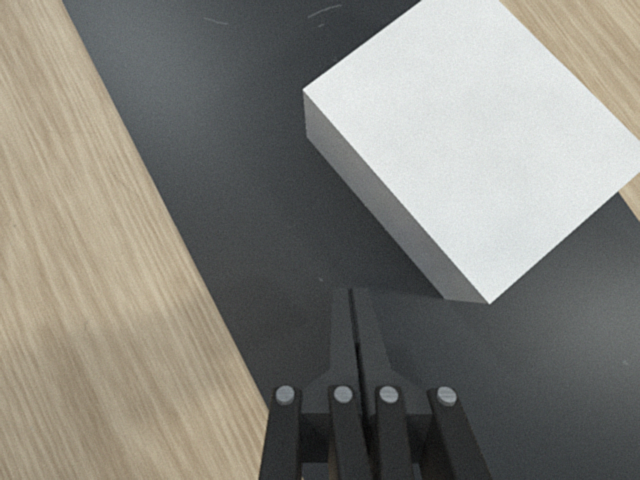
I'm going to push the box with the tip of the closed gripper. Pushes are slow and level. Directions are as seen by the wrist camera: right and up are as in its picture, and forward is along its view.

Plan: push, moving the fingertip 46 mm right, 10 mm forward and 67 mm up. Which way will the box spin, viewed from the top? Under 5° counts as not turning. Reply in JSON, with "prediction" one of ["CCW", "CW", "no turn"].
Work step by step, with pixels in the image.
The push goes from (348, 310) to (450, 154).
In the image, it goes mostly up.
The center of mass is at (454, 145). Projected to the push's height, it's at (459, 140).
The push's line passes through the center of mass.
Pushing up, through the center of mass, slides it with almost no turn.
Answer: {"prediction": "no turn"}

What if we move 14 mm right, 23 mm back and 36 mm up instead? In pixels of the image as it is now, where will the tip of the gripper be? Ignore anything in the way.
(395, 221)

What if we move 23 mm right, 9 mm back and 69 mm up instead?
(410, 138)

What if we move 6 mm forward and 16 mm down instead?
(347, 344)

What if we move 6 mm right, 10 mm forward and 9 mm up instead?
(360, 285)

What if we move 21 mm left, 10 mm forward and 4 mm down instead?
(299, 314)
